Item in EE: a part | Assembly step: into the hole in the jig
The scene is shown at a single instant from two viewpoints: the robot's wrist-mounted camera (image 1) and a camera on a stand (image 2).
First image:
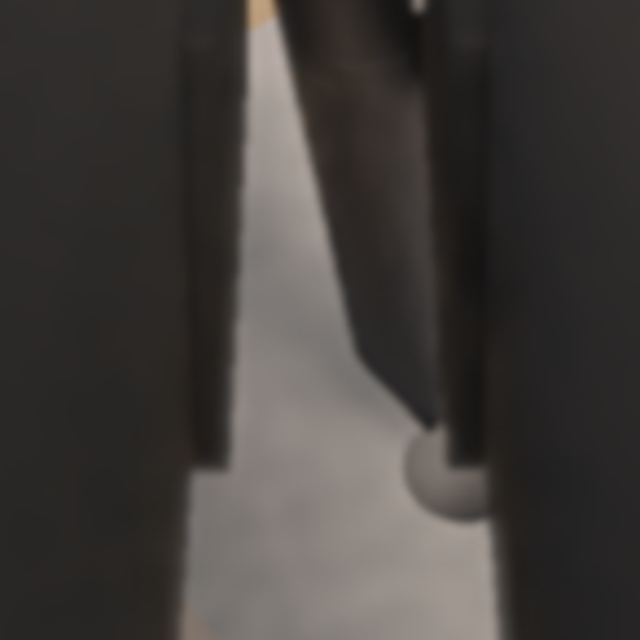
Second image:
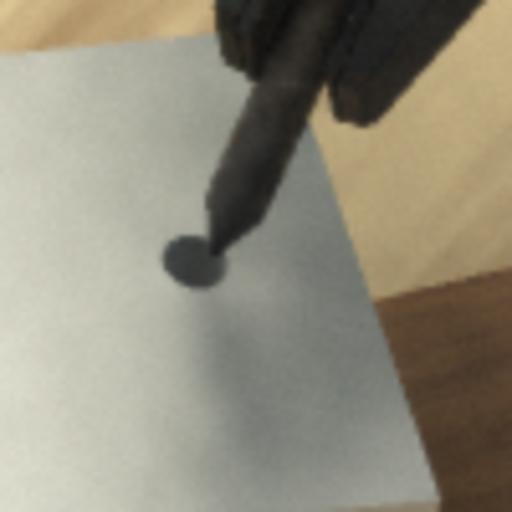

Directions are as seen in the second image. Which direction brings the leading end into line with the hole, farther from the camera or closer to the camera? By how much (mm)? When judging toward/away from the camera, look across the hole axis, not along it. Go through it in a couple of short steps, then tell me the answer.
The second image: leading end at (213, 254), hole at (195, 262)
The first image: leading end at (430, 425), hole at (464, 469)
Let g be the gap along the axis, d the offset away from the second image's camera, and s the offset to the right in the second image
s ≈ 1.5 mm
In the second image it looks 1.0 mm out along the axis: 0.61 g + 0.8 d = 1.0
In the first image it looks 1.8 mm out along the axis: 0.5 g - 0.79 d - 0.34 s = 1.8
Solving: g = 3.0 mm, d = -1.0 mm
Final answer: farther, 1.0 mm

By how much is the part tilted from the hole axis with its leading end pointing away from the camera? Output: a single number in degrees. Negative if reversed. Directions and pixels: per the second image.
+2

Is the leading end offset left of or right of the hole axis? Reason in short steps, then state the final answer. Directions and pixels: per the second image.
Leading end at (213, 254), hole at (195, 262)
Gap along the axis ≈ 3.0 mm
Pushed straight in, it lands at (210, 274)
Its miss has a component of 17.0 px right
Scale that way ≈ 11.5 px/mm
Offset = 17.0 / 11.5 = 1.5 mm
Final answer: right

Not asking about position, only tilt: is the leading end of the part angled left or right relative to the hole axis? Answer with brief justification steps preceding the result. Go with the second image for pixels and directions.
Leading end at (213, 254)
30 mm back along its center line: (297, 65)
If it were straight, that would be at (249, 45)
The difference has a component of 50.3 px right
At about 11.93 px/mm, that's 50.3 / 11.93 = 4.2 mm
Its tail end leans asin(4.2 / 30) = 8° that way, so its leading end points left
Final answer: left

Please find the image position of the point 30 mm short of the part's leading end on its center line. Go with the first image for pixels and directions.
(353, 38)

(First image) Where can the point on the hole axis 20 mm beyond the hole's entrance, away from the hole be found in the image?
(488, 228)

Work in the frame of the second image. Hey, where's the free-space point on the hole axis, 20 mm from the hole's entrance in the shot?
(218, 125)

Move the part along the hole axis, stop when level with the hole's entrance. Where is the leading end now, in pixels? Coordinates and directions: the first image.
(428, 458)

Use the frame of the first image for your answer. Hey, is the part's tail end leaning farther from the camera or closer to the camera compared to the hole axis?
closer
